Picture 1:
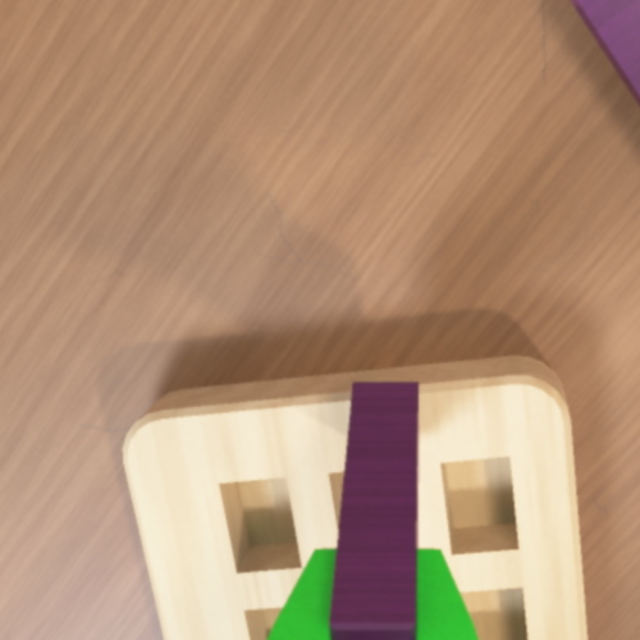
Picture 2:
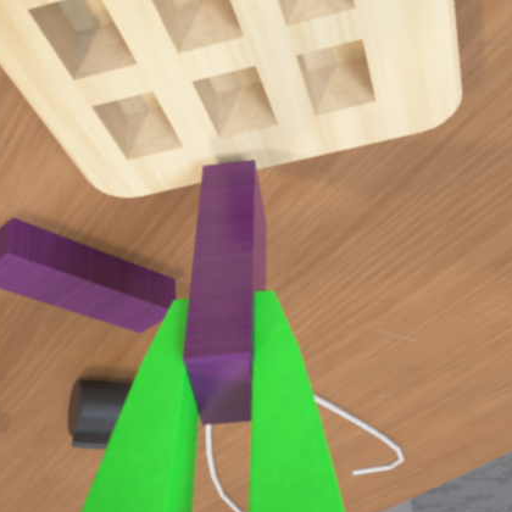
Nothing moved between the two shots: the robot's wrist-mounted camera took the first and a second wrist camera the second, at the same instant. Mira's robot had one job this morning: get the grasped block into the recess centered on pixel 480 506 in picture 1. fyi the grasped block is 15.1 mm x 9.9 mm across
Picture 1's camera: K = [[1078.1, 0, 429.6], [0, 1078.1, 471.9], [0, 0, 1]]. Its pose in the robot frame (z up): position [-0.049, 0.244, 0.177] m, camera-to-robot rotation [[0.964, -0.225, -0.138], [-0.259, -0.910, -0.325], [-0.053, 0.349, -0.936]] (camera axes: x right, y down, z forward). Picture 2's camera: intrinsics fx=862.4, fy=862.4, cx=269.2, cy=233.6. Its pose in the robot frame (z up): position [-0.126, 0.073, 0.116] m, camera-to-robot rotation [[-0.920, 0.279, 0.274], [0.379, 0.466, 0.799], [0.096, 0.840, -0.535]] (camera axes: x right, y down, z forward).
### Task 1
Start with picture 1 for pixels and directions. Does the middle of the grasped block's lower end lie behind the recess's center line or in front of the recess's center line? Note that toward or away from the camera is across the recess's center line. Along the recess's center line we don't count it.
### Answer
In front

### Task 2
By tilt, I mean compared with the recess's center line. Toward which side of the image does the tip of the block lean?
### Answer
Left

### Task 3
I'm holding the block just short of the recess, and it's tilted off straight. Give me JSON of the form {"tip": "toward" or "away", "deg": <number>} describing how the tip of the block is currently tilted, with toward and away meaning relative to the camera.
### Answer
{"tip": "toward", "deg": 18}

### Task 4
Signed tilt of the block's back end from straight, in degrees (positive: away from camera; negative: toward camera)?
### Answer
+18°

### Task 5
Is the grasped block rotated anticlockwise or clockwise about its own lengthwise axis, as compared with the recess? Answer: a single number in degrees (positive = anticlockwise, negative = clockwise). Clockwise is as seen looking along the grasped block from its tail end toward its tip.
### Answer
-7

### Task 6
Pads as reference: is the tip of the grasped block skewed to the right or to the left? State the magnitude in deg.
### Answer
0°

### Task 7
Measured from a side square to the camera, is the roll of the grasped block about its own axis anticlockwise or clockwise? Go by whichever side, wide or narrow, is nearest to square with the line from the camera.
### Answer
Anticlockwise

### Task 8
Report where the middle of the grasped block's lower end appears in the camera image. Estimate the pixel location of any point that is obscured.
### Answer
(387, 420)

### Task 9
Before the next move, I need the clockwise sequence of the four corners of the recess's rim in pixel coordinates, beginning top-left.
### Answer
(439, 462), (510, 456), (519, 549), (451, 555)

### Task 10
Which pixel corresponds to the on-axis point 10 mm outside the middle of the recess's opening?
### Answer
(479, 531)

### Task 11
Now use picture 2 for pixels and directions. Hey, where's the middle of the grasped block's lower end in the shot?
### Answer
(235, 192)

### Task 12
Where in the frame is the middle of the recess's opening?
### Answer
(139, 127)

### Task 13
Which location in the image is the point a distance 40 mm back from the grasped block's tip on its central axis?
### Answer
(227, 344)

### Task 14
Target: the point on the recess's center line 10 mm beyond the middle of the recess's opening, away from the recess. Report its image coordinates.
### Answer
(140, 171)

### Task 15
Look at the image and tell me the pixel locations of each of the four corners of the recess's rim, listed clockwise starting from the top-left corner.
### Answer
(91, 106), (152, 90), (184, 147), (127, 160)

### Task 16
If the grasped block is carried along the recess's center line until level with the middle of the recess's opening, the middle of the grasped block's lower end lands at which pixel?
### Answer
(233, 168)

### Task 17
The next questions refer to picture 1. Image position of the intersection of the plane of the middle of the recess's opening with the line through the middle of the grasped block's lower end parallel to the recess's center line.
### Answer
(390, 408)

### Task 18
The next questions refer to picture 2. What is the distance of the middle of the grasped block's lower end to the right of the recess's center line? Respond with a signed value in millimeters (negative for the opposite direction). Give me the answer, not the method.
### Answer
+17.1

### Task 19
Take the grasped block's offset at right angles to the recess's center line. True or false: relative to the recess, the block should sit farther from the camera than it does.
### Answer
False

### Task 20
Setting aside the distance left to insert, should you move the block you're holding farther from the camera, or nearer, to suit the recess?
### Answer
Nearer
